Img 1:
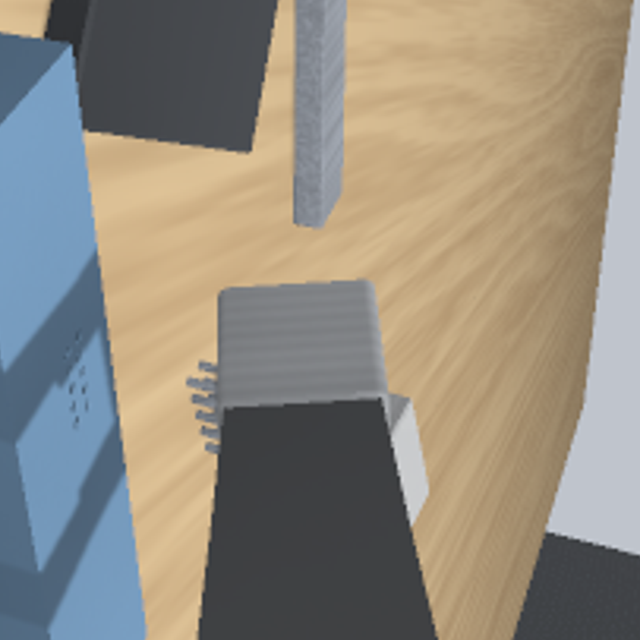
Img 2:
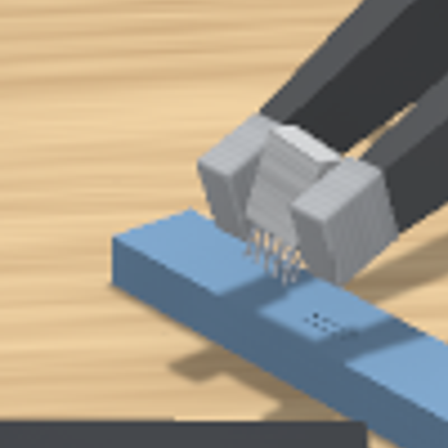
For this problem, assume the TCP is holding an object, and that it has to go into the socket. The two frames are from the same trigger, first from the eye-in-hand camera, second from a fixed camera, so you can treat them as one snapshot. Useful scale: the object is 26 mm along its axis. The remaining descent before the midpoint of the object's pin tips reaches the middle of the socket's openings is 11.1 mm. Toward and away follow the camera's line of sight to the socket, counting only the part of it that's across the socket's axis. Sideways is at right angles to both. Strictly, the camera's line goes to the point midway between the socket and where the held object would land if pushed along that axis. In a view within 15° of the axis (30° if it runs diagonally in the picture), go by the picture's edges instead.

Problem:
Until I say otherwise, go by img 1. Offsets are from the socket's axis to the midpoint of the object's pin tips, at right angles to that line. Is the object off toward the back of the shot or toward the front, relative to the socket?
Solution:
Toward the back
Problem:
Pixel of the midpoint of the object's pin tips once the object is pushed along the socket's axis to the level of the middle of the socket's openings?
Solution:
(115, 384)
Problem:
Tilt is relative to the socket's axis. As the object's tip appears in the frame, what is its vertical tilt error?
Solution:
Tip tilted up
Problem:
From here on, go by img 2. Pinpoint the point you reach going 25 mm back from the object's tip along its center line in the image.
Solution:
(305, 147)
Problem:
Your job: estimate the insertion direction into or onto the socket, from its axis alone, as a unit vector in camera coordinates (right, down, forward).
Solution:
[-0.02, 0.91, 0.42]
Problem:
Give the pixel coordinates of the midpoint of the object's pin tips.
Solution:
(270, 268)
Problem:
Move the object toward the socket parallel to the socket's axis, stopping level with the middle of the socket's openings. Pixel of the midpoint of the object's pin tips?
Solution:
(267, 322)
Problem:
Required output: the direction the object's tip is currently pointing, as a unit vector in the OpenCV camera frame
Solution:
[-0.24, 0.88, 0.41]
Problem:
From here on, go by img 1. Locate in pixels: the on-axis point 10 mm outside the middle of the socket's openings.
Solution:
(161, 401)
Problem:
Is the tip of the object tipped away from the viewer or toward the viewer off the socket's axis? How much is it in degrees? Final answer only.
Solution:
away, 12.4°
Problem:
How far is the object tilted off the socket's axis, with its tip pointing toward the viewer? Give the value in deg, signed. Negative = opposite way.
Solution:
-12.4
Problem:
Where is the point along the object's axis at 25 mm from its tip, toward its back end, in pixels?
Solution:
(401, 465)
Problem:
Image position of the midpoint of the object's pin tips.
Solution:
(203, 406)
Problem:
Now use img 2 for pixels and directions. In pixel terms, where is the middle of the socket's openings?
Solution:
(329, 327)
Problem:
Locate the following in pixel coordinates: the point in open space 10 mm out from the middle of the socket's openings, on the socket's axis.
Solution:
(331, 278)
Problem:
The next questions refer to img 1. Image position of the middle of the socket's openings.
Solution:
(77, 380)
